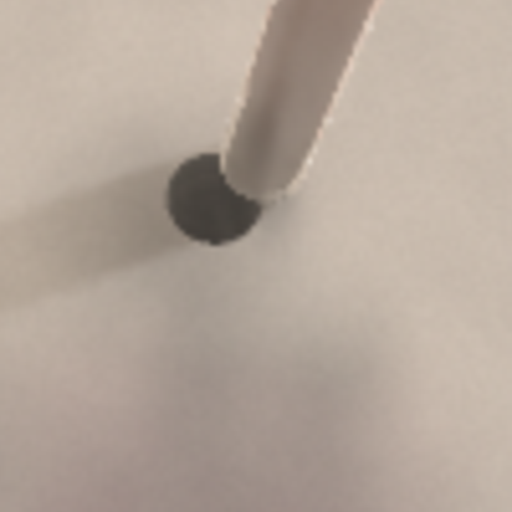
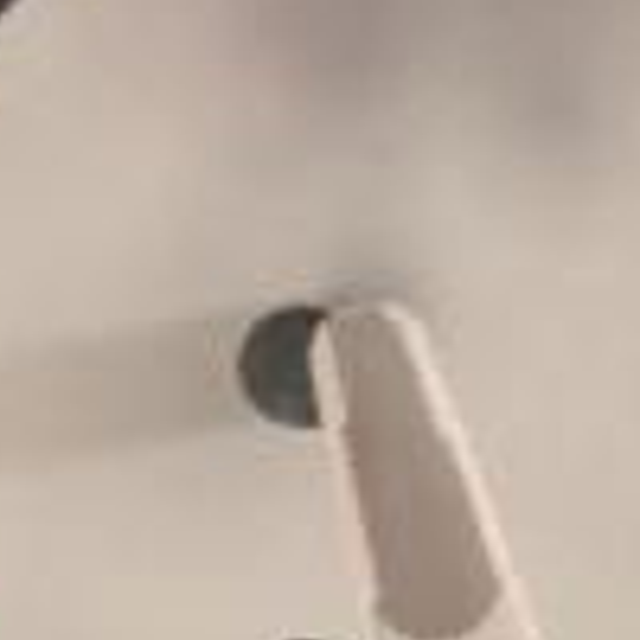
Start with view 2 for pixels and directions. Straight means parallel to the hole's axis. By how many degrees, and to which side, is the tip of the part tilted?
6° to the left

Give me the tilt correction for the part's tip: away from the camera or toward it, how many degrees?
Toward the camera, 2°

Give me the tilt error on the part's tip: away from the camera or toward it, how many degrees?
Away from the camera, 2°

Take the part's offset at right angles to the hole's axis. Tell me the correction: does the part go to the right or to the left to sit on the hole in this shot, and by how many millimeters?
To the left, 5.3 millimeters

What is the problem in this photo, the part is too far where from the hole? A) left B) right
B

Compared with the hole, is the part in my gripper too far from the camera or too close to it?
It's too close to the camera.

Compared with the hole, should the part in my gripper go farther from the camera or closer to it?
It should go farther from the camera.
